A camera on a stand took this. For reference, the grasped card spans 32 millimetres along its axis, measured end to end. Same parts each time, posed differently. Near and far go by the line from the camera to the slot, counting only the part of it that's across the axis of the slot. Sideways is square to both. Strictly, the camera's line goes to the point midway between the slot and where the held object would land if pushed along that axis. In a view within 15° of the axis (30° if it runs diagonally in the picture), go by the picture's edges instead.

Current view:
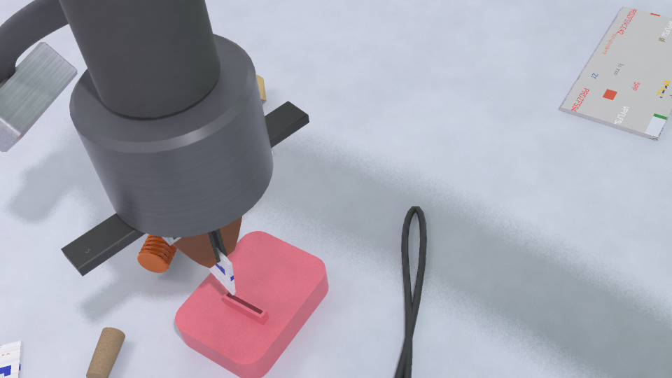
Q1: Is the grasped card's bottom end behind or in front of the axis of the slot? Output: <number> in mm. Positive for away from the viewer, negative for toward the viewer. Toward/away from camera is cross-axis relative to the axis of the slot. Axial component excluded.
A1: 11
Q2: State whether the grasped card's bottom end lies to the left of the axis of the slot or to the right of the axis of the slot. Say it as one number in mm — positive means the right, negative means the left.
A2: -8
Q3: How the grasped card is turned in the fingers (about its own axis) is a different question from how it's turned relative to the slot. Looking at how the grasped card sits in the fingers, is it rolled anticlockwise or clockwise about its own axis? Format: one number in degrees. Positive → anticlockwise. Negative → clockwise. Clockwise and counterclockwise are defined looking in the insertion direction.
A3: -0.1

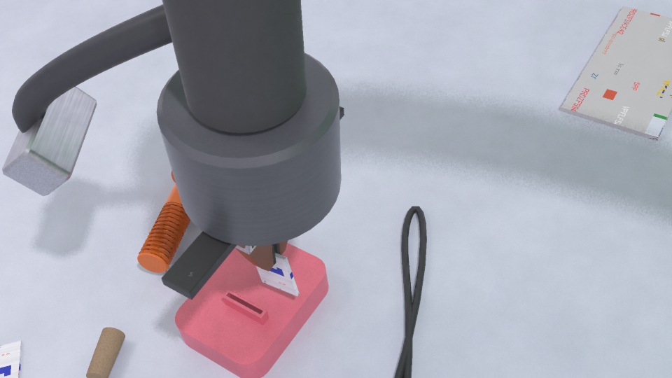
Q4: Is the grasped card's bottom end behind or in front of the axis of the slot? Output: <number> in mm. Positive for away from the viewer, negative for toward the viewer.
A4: 2
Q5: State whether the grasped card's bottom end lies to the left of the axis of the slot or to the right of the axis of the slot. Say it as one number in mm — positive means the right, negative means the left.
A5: 21
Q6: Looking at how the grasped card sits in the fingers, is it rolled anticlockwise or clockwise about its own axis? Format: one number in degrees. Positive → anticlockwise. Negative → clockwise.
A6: 0.0

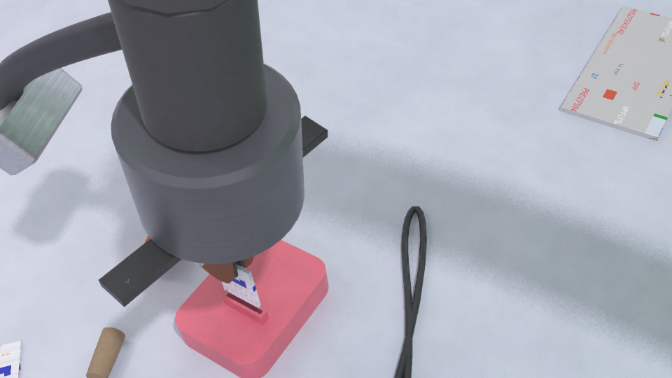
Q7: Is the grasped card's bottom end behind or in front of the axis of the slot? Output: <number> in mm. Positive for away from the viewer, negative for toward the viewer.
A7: 0
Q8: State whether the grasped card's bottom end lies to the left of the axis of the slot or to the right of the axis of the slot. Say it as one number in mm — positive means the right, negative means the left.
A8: 0
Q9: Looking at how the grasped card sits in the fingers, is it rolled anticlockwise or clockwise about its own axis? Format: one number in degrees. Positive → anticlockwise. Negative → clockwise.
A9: 7.9

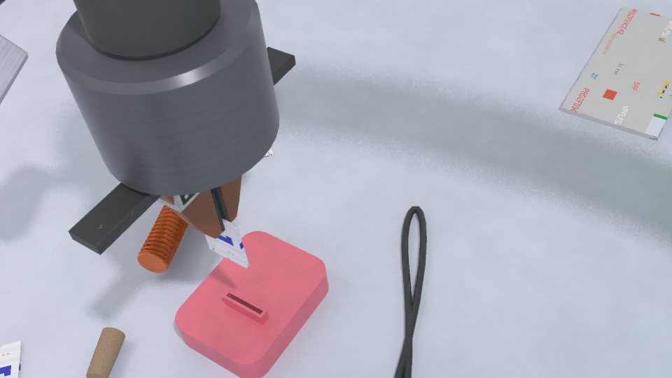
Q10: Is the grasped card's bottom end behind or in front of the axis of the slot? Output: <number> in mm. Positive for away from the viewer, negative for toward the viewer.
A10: 0
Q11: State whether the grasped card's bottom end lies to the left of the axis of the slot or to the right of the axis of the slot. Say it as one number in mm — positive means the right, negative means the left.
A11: 0
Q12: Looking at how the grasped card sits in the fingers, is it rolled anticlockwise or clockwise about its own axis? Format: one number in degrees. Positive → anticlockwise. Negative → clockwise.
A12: 0.0

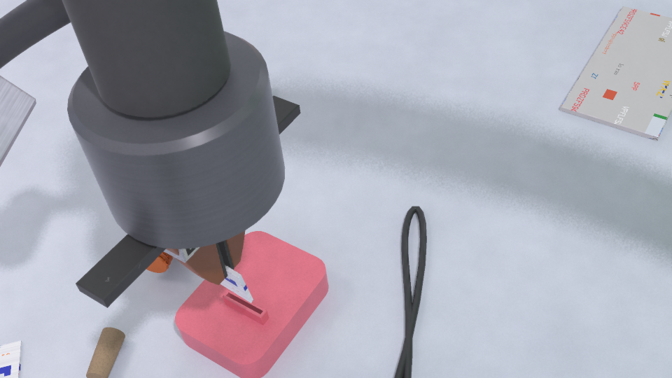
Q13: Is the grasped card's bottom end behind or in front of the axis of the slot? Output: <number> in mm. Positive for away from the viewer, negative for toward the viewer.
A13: -8
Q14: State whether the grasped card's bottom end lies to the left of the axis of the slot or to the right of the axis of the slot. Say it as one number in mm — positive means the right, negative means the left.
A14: -3
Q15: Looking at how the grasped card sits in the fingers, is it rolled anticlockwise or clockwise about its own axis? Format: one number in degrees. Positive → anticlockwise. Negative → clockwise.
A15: -0.8

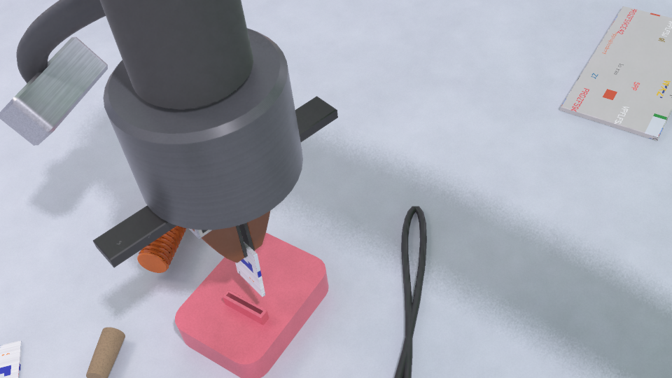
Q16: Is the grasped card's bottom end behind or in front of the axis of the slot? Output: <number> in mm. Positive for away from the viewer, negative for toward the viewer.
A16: 2
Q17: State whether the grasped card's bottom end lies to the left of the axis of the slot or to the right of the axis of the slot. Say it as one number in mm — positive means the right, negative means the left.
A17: 7
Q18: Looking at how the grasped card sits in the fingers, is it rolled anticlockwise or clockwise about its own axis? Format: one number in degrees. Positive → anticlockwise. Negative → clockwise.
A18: -1.9

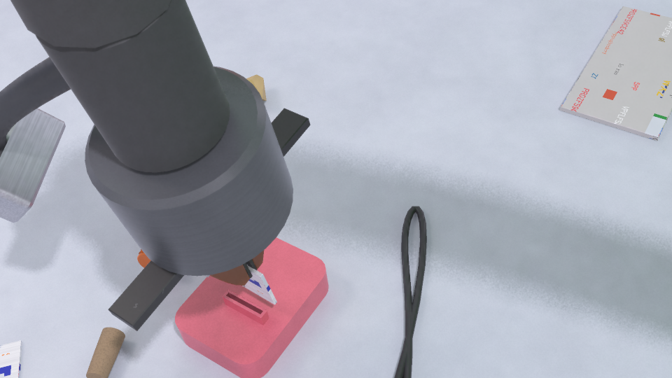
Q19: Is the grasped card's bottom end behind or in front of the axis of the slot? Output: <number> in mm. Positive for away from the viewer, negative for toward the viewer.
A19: 2
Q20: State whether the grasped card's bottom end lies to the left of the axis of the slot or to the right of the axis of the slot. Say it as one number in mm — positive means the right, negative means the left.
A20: 9
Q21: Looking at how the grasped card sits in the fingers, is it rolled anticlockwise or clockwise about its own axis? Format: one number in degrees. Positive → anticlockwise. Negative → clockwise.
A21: 0.0

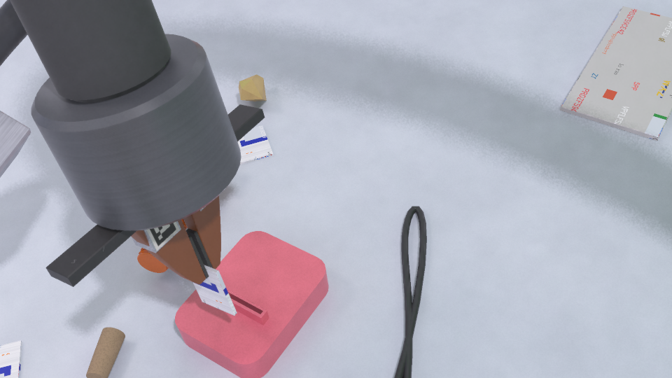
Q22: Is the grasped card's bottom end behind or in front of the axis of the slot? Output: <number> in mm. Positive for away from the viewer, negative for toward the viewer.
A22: -5
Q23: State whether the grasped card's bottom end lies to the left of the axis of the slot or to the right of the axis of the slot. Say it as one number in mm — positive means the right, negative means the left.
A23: -13
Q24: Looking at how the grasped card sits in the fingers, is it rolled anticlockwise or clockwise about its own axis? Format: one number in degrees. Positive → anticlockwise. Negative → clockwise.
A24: 0.0
